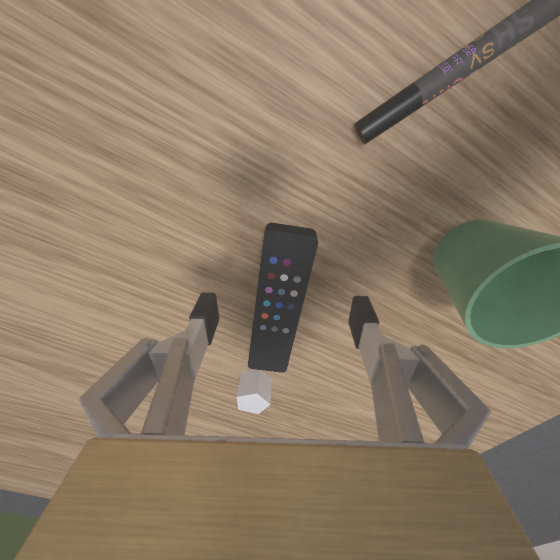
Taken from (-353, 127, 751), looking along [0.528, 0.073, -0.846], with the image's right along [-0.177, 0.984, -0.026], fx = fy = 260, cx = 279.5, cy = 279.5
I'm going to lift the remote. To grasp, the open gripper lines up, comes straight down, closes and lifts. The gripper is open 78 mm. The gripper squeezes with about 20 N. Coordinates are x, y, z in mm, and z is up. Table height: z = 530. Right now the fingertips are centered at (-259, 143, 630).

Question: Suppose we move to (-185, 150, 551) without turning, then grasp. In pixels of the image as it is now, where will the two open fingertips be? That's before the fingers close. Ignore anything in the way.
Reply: (239, 315) and (317, 317)

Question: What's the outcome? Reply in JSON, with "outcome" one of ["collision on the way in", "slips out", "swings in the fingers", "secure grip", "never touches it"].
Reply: {"outcome": "never touches it"}

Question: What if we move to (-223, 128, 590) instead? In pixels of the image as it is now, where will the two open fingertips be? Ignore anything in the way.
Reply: (208, 306) and (307, 308)

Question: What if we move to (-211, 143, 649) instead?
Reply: (207, 384) and (332, 387)

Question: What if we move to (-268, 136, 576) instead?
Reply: (225, 250) and (330, 252)

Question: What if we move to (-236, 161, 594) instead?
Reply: (250, 304) and (353, 306)
